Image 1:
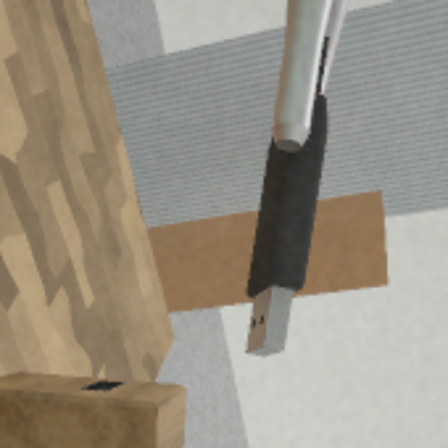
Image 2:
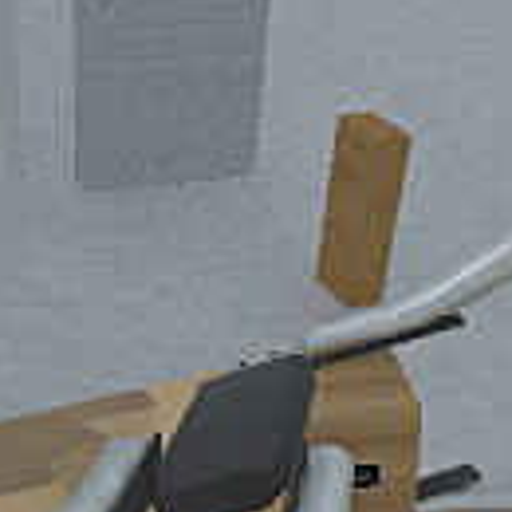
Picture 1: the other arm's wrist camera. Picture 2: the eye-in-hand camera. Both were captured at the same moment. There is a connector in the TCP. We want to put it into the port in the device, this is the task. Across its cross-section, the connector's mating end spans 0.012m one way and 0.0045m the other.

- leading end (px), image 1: (264, 352)
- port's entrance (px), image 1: (103, 385)
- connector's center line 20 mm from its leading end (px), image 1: (279, 252)
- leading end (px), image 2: (267, 359)
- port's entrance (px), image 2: (346, 477)
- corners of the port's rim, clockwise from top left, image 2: (313, 468), (379, 463), (378, 486), (313, 491)
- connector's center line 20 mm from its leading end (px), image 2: (249, 407)
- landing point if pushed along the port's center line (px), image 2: (263, 342)
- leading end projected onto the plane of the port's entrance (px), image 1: (261, 387)
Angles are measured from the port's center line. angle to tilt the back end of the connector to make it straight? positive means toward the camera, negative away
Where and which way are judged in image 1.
+12°
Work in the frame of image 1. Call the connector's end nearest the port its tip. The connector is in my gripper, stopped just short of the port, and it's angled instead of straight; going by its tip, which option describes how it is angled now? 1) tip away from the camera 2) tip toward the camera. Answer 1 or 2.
2
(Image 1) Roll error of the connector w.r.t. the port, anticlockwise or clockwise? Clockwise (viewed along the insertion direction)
anticlockwise
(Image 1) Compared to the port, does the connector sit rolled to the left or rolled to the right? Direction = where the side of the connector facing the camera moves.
right
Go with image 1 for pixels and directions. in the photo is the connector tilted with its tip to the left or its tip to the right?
left
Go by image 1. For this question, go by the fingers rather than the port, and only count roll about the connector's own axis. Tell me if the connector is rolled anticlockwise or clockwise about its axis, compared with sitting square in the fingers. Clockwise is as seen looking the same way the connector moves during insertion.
anticlockwise
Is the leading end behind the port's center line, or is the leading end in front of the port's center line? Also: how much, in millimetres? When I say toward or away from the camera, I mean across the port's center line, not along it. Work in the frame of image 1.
9.9 mm behind
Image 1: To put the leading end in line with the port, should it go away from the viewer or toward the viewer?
toward
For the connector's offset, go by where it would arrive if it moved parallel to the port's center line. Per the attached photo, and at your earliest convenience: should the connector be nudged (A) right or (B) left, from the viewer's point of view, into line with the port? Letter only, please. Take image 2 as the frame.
A
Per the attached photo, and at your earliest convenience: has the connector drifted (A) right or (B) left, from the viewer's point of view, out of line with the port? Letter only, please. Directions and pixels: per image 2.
B
